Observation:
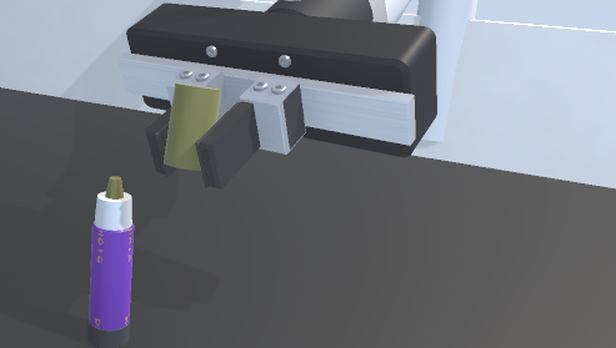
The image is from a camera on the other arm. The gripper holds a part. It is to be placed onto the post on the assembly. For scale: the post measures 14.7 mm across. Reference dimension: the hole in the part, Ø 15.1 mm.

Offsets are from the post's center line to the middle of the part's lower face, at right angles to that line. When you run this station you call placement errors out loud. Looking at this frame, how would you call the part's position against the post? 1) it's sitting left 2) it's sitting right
2
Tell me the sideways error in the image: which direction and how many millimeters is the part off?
Right, 26 mm
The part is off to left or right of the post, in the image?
Right
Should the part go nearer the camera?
No
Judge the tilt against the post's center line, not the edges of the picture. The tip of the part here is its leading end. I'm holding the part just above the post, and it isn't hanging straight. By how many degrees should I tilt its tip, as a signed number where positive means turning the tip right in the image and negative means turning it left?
5°
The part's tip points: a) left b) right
a
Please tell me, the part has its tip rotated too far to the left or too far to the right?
Too far to the left.
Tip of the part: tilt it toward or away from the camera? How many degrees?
Away, 8°
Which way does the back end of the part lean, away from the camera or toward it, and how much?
Away from the camera, 8 degrees.
